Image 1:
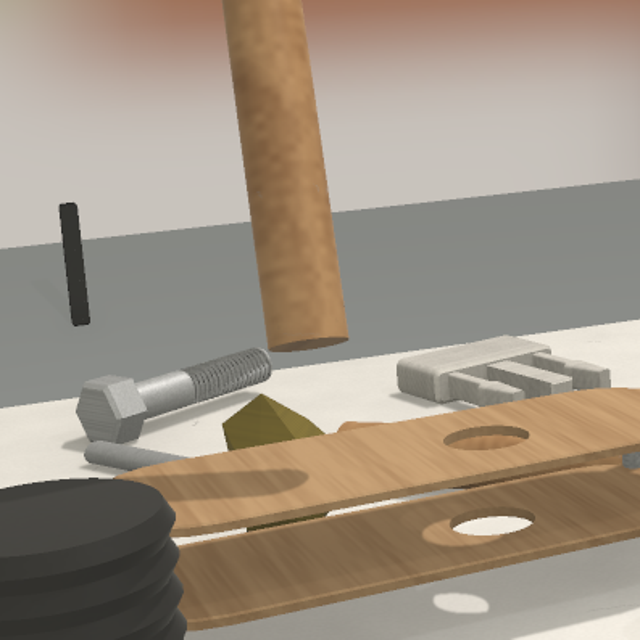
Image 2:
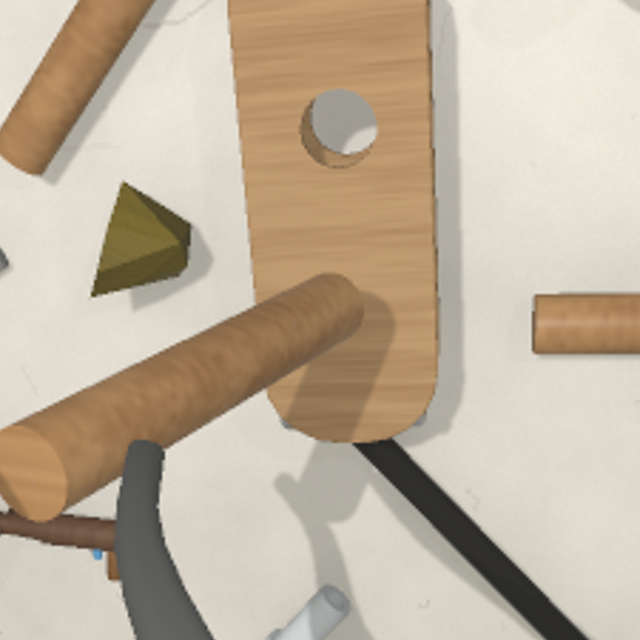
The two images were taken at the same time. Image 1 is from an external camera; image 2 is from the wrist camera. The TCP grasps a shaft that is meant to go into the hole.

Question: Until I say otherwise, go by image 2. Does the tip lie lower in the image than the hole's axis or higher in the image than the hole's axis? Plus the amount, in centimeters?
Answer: Lower, 3.13 cm
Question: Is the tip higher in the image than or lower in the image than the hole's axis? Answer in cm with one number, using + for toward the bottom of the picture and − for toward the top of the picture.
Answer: +3.13
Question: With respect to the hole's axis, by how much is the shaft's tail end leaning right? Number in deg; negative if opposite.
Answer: -20
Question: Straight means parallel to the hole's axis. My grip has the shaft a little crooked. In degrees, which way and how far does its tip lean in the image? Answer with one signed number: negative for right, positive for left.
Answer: -20°
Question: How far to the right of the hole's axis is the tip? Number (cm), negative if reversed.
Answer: +0.23
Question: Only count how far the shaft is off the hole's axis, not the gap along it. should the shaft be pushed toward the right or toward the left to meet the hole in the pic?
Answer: toward the left
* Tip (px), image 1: x=308, y=344
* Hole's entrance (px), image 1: x=486, y=437
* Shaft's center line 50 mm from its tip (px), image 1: x=271, y=70
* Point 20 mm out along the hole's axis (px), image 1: x=478, y=331
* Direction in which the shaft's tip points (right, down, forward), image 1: [0.16, 0.97, -0.15]
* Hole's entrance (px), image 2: x=338, y=129
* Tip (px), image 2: x=332, y=306
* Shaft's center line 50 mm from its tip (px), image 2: x=197, y=380
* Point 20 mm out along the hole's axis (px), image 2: x=327, y=145
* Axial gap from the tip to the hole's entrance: 2.22 cm
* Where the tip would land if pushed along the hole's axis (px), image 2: x=343, y=277
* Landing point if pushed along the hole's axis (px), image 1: x=319, y=466
